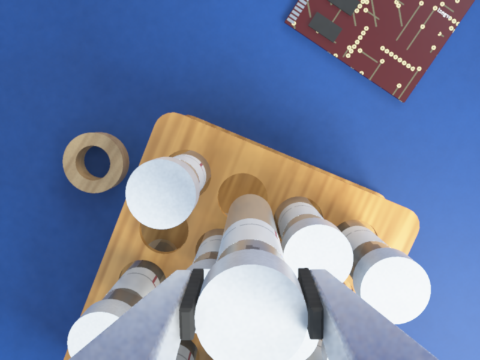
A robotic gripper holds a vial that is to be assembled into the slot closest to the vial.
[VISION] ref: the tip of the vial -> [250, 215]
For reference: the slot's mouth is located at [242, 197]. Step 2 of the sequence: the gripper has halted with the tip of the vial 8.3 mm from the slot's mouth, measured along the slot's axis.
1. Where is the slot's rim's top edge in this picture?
[242, 173]

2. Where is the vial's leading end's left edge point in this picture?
[230, 215]

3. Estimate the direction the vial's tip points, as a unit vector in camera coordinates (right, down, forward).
[0.02, -0.12, 0.99]

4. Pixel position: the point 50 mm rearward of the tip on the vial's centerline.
[250, 251]

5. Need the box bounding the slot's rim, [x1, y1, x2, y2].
[217, 173, 267, 222]

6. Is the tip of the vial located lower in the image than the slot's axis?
Yes

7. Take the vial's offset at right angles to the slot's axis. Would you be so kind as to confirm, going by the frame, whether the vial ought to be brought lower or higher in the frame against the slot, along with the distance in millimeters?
Higher, 5.2 mm

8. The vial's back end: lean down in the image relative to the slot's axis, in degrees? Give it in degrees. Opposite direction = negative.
0

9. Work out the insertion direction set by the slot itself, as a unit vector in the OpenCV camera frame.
[0.02, -0.12, 0.99]

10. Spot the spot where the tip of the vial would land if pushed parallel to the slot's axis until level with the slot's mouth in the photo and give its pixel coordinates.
[250, 211]
